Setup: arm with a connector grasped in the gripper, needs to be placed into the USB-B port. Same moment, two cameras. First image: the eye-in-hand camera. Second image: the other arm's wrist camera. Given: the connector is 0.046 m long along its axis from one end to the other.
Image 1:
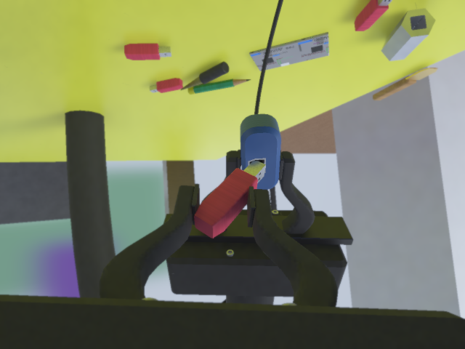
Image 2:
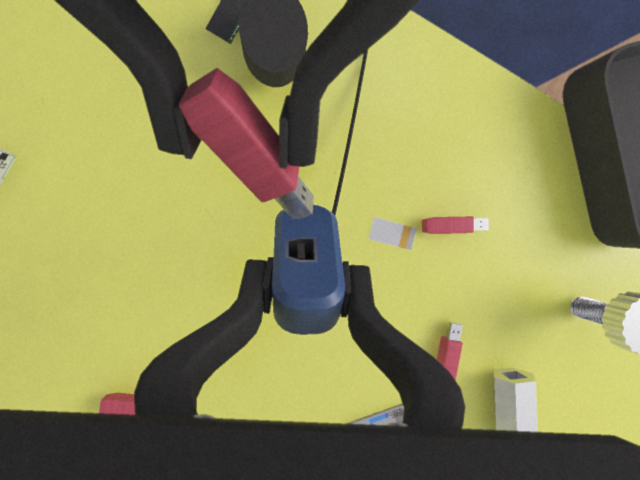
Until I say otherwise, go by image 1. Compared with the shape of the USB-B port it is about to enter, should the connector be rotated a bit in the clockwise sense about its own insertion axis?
No
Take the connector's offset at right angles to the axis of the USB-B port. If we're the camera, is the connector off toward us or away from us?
toward us
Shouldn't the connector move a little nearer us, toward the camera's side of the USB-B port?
No
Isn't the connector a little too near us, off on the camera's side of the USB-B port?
Yes
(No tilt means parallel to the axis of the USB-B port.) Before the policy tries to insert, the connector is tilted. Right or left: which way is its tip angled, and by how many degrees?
Right, 34 degrees
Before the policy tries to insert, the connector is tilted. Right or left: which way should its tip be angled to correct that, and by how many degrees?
Left, 34 degrees
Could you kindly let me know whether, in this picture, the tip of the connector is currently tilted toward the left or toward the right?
The tip is tilted toward the right.
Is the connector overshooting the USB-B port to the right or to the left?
right
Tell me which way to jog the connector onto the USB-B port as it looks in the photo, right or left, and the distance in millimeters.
Left, 1.0 millimeters
